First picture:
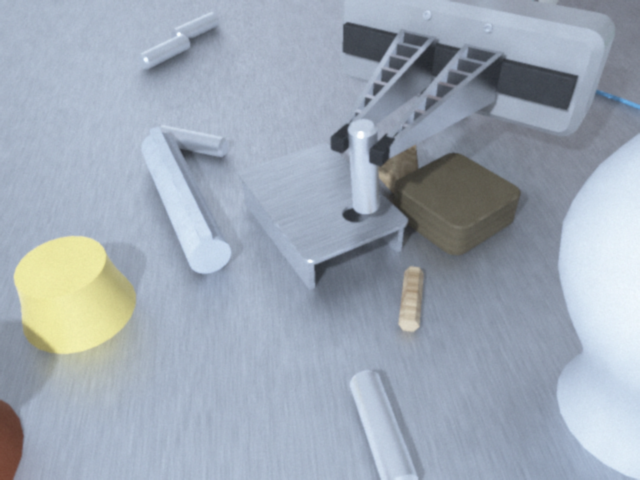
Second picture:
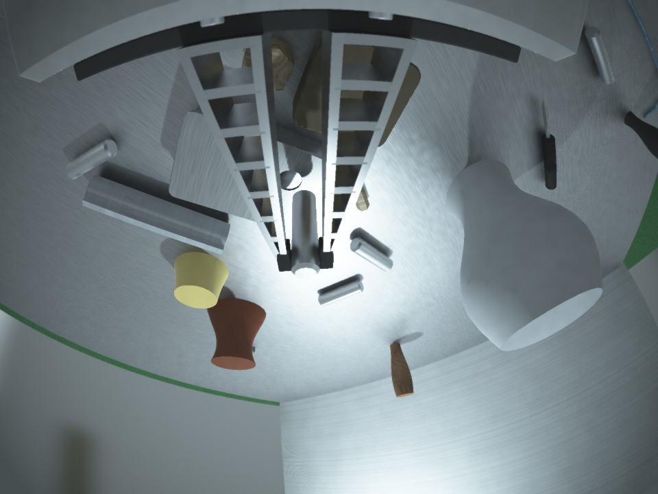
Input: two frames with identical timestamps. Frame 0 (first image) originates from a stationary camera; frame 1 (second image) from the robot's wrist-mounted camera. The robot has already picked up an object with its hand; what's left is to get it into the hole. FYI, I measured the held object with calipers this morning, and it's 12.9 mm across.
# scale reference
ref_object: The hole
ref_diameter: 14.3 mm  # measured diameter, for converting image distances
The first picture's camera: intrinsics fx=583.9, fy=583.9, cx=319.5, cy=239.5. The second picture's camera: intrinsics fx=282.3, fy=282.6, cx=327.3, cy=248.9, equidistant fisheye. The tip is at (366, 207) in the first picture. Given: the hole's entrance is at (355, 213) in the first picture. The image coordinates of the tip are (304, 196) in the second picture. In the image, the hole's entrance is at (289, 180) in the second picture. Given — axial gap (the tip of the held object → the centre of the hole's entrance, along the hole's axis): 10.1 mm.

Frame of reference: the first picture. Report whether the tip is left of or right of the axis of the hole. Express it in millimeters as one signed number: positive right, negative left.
5.2
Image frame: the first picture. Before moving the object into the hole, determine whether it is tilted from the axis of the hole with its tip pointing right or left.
Right
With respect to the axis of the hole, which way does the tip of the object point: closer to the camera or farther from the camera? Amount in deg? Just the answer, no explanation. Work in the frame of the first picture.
Farther, 4°
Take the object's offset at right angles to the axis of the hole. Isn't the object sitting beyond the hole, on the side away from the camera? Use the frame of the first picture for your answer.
No
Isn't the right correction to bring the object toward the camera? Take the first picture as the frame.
No
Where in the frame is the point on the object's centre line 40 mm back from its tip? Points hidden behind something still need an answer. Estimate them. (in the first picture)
(363, 141)
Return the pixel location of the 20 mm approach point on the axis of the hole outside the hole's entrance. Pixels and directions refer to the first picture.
(356, 182)
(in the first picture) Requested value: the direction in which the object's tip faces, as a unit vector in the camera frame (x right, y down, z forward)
[0.09, 0.69, 0.72]
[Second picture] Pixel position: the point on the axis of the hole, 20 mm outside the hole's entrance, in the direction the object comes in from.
(288, 203)
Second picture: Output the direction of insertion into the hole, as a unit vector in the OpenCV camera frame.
[-0.09, -0.76, 0.64]
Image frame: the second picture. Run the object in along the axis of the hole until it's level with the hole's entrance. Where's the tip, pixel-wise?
(303, 185)
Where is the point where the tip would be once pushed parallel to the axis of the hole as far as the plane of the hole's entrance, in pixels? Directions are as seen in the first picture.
(365, 223)
